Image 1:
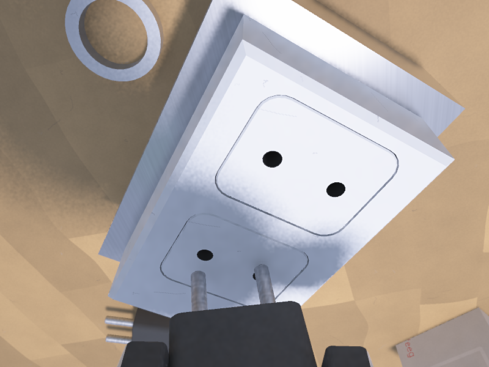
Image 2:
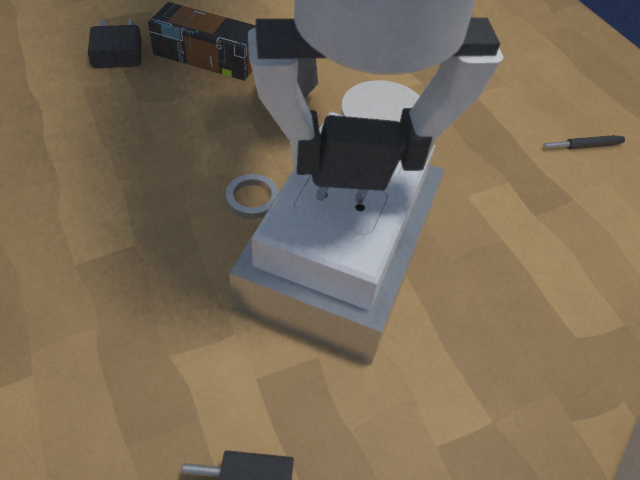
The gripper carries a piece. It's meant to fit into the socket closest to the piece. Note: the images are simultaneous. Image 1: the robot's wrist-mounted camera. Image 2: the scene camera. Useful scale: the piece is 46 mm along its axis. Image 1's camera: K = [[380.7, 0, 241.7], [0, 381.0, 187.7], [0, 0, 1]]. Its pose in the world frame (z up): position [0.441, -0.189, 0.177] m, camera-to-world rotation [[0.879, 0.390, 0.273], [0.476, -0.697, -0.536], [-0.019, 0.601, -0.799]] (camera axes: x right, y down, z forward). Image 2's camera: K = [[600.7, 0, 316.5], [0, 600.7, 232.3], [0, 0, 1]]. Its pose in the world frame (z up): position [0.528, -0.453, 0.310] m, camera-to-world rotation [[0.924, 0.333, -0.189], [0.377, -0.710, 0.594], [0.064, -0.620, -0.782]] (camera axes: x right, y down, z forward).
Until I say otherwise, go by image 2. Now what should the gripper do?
Swing the piece's back end 8.9 degrees to the left, pivoting on its tip. Turn it 28.3 degrees clockwise, as seen from its back end. Shift the piece 0.9 mm to the right. Then guide it straight in.
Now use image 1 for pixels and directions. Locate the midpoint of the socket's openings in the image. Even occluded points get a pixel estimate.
[233, 265]
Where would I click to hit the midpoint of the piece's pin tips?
[229, 270]
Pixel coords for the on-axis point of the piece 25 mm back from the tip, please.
[239, 351]
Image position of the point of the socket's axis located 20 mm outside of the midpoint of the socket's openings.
[230, 324]
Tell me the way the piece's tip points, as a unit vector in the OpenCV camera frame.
[-0.12, -0.65, 0.75]
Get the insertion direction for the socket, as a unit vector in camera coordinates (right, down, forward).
[0.02, -0.60, 0.80]
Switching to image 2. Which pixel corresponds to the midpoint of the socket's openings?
[341, 201]
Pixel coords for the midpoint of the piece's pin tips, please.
[339, 198]
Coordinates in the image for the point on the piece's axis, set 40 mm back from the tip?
[362, 140]
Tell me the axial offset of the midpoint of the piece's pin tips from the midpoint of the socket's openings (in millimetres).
1.8 mm
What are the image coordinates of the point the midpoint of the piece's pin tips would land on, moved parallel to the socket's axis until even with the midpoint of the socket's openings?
[339, 201]
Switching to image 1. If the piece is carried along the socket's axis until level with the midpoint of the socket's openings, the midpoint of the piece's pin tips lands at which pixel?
[230, 266]
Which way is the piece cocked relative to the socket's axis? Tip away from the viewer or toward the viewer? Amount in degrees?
toward, 3.4 degrees
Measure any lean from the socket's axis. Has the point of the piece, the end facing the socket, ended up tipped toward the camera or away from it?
Toward the camera
